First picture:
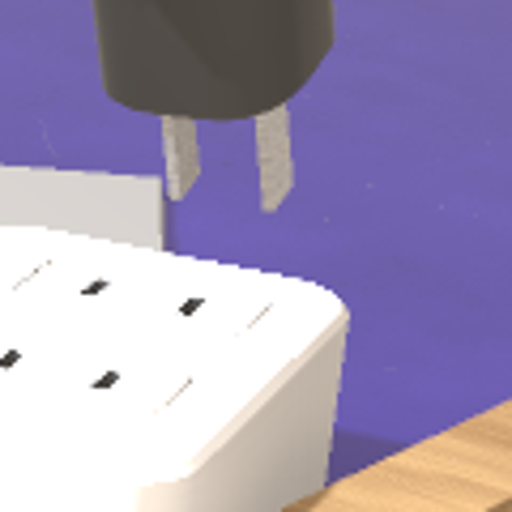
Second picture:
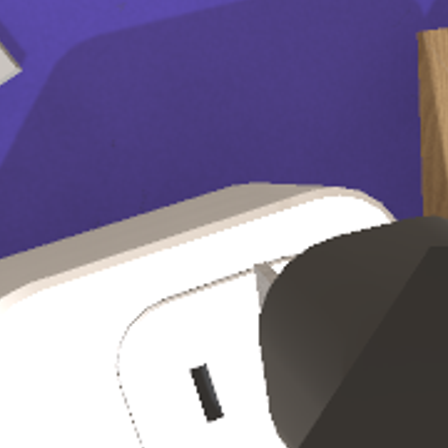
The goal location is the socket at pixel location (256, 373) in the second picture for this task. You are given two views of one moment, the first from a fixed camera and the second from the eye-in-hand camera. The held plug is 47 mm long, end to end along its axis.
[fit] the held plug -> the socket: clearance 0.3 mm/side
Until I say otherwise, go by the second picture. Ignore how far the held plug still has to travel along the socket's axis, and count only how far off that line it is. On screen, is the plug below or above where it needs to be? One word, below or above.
above
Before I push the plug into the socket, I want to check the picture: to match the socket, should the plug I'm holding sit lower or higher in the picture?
lower
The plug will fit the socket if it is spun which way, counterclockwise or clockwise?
counterclockwise
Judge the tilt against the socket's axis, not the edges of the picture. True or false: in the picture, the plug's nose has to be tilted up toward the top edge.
False
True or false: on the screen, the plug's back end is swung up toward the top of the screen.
False
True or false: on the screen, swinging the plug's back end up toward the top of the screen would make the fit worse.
False
